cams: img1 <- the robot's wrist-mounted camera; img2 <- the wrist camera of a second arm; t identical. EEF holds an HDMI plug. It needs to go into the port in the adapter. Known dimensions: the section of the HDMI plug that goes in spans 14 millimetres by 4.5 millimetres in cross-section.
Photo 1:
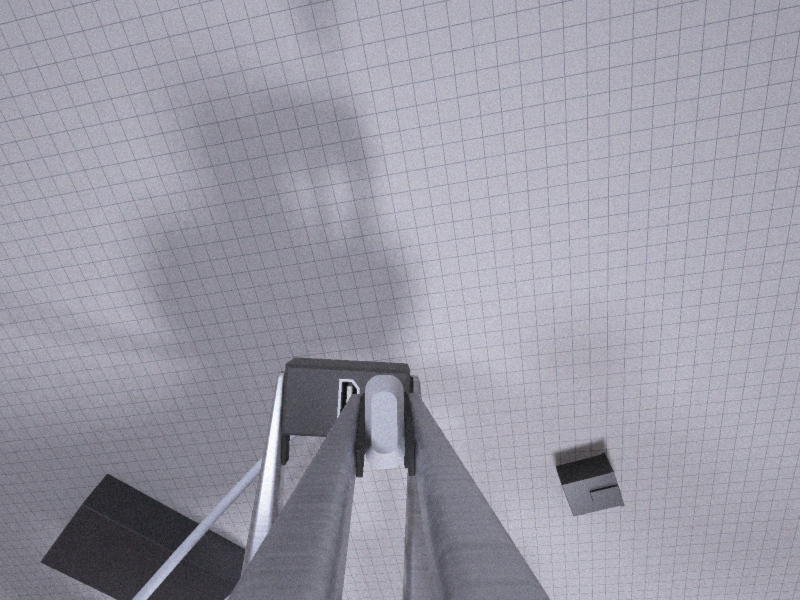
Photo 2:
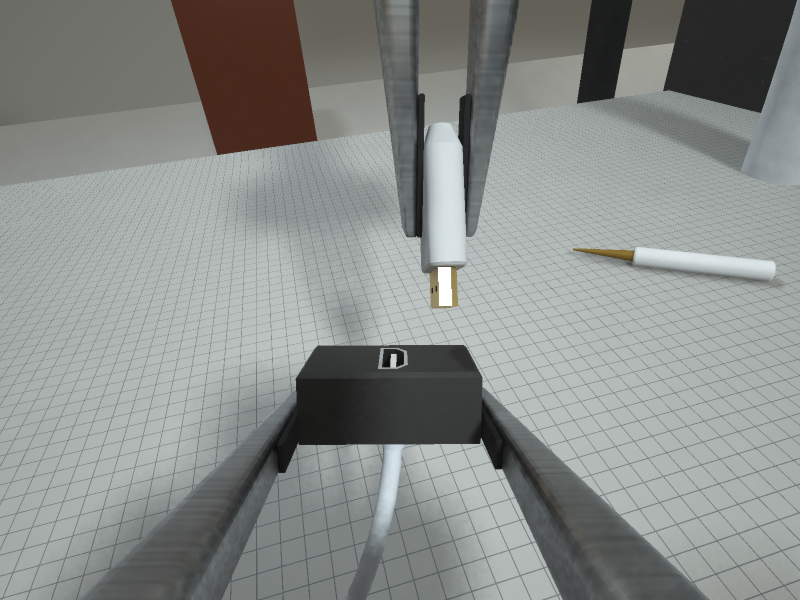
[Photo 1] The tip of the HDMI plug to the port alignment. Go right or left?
Left

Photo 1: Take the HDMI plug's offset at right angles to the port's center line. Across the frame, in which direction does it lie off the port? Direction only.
right
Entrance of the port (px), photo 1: [348, 404]
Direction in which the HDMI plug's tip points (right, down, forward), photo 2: [0.03, 1.00, -0.04]
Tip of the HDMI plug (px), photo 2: [444, 307]

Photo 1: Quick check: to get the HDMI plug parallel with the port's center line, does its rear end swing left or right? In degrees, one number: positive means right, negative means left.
1.0
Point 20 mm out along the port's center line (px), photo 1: [343, 421]
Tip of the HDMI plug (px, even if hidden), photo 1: [386, 416]
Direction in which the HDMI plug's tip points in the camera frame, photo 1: [-0.02, 0.22, 0.98]
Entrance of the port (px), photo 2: [393, 357]
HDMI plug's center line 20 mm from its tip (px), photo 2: [441, 223]
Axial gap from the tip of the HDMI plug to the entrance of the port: 12 mm
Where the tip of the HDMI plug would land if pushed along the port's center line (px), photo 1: [385, 406]

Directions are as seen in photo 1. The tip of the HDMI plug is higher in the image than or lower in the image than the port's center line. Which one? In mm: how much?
1 mm lower

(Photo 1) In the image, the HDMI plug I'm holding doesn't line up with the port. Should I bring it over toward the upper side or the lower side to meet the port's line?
upper

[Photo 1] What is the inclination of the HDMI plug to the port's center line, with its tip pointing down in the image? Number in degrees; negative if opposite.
13.1

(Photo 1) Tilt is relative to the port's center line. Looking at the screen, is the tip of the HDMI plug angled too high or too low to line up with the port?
Too low
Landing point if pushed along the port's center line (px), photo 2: [443, 357]

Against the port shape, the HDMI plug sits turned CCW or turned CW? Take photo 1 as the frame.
CCW

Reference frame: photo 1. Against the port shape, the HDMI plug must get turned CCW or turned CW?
CW
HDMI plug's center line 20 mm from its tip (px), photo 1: [385, 418]

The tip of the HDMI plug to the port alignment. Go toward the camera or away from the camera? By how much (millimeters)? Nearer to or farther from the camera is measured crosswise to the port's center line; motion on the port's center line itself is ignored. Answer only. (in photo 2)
1 mm toward
